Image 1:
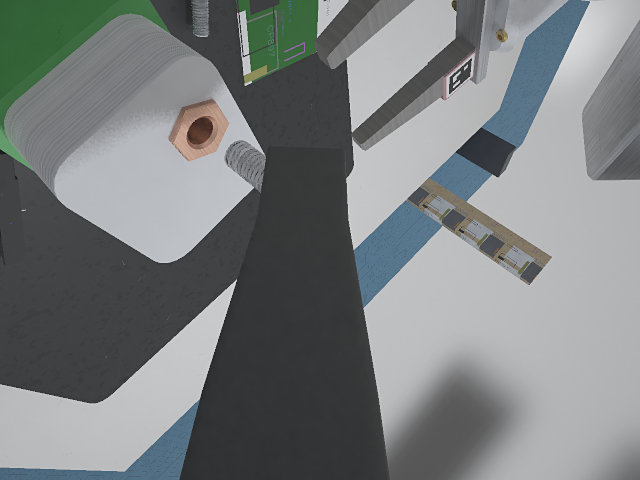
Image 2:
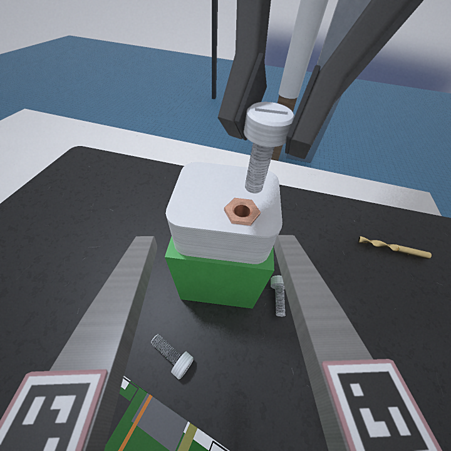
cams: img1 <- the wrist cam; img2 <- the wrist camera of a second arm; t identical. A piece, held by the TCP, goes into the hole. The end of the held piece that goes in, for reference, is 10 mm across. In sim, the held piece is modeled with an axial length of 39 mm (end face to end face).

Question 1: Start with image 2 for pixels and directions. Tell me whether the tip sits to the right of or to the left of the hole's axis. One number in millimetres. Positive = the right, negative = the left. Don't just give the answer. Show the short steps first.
Tip at [253, 187], hole at [242, 209]
Gap along the axis ≈ 19.5 mm
Pushed straight in, it lands at [248, 211]
Its miss has a component of 6.1 px to the right
Scale that way ≈ 1.62 px/mm
Offset = 6.1 / 1.62 = 3.8 mm
So: 3.8
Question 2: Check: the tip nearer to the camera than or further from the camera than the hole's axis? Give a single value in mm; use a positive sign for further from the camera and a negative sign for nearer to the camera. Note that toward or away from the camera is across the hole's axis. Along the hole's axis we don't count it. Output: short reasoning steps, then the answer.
Image 2: tip at [253, 187], hole at [242, 209]
Image 1: tip at [236, 153], hole at [202, 133]
Let g be the gap along the axis, d the offset away from image 2's camera, and s the offset to the right in image 2
s ≈ 3.8 mm
In image 2 it looks 12.7 mm out along the axis: 0.68 g + 0.74 d - 0.02 s = 12.7
In image 1 it looks 11.5 mm out along the axis: 0.72 g - 0.2 d - 0.67 s = 11.5
Solving: g = 19.4 mm, d = -0.5 mm
So: -0.5
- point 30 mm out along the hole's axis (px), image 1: [259, 178]
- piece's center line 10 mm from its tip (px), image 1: [256, 169]
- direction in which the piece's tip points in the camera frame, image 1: [-0.71, -0.57, 0.41]
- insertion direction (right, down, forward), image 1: [-0.71, -0.58, 0.40]
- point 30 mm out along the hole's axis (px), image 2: [249, 169]
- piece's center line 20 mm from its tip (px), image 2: [261, 155]
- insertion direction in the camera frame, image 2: [-0.06, 0.61, 0.79]
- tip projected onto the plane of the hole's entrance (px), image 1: [199, 124]
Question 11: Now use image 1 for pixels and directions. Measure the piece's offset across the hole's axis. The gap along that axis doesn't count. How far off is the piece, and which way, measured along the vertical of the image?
1.7 mm toward the top
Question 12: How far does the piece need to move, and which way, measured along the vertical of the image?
1.7 mm toward the bottom
